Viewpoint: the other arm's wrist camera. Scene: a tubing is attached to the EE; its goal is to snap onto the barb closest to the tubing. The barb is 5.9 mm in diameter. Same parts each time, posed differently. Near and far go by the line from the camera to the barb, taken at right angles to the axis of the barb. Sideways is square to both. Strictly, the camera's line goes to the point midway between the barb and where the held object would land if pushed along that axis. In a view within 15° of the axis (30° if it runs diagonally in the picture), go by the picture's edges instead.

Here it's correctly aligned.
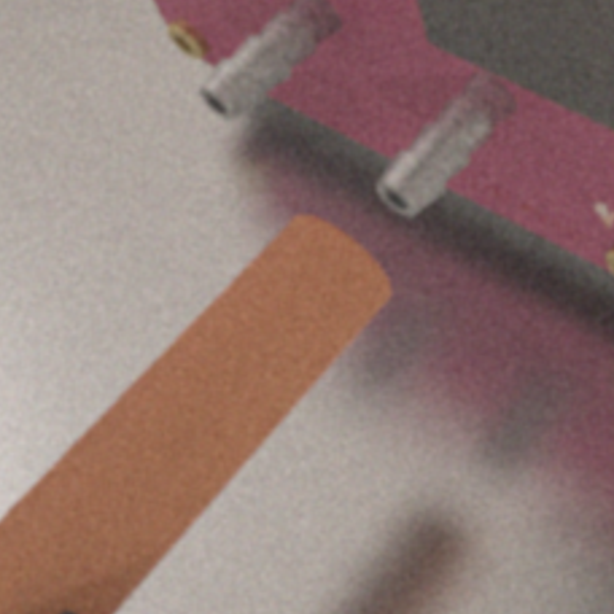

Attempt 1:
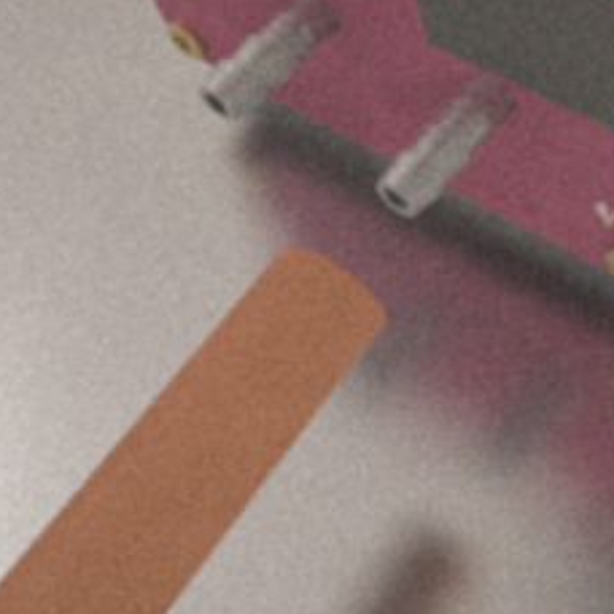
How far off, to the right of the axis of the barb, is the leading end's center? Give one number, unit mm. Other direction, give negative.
+1
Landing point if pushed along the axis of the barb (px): x=405, y=206

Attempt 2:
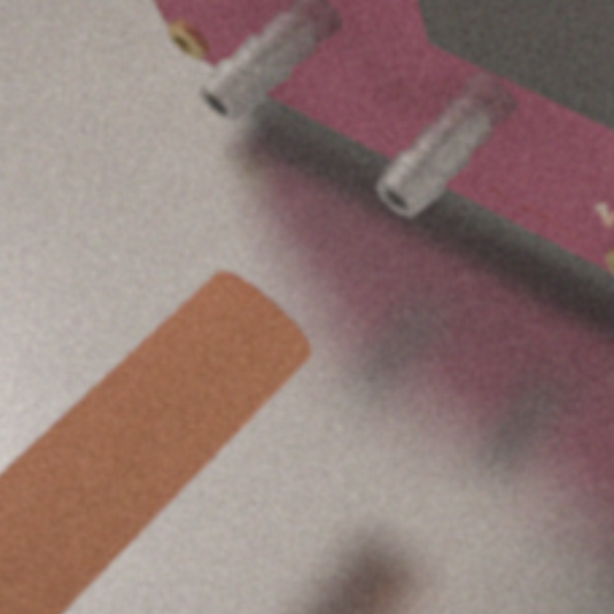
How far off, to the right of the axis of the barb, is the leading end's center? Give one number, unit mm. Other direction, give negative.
-2
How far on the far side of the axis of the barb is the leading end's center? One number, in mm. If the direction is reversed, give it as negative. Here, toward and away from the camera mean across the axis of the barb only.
+3
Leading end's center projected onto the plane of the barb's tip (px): x=375, y=196

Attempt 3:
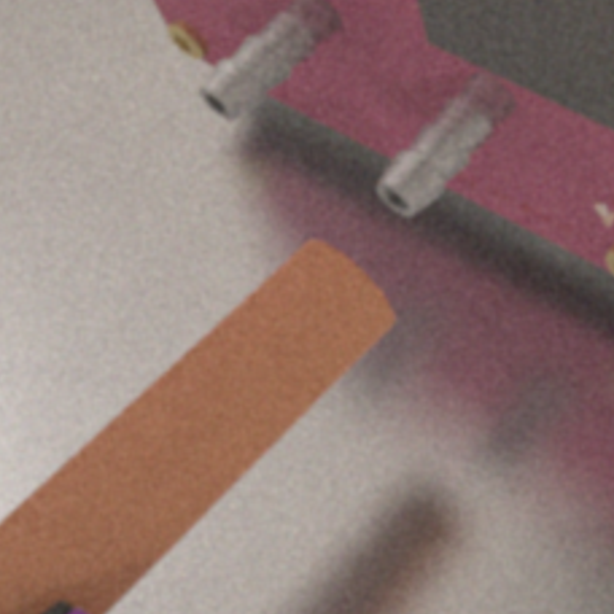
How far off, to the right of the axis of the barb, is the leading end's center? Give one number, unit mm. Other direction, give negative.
+2
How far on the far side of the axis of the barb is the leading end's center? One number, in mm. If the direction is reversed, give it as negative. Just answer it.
+5
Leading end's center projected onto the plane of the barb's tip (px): x=400, y=227

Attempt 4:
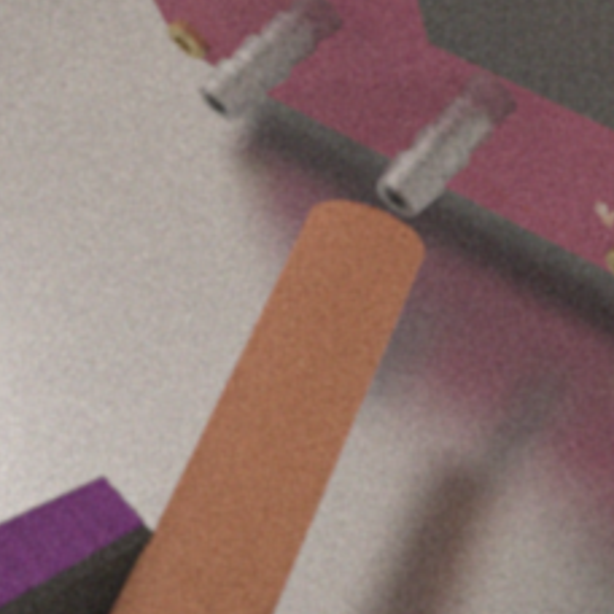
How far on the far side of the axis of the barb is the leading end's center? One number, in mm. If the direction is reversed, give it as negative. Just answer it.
+3
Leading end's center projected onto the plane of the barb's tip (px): x=389, y=208
